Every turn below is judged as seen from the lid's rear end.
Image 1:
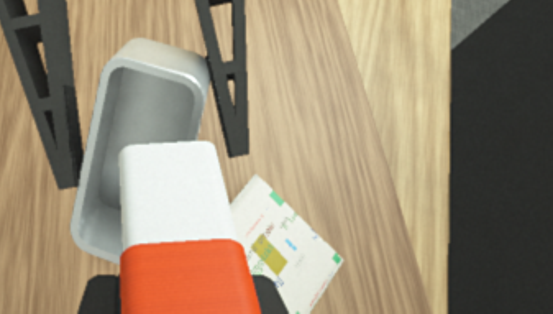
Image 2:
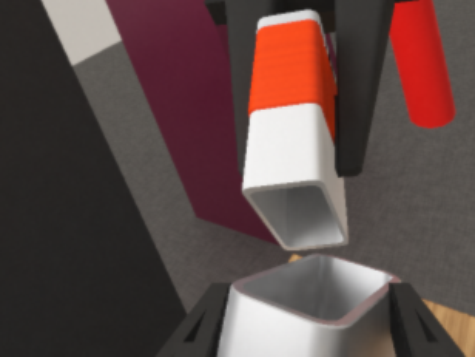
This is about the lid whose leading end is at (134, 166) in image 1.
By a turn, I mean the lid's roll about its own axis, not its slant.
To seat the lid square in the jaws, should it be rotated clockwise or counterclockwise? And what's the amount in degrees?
25 deg clockwise
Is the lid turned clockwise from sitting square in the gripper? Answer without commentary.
No
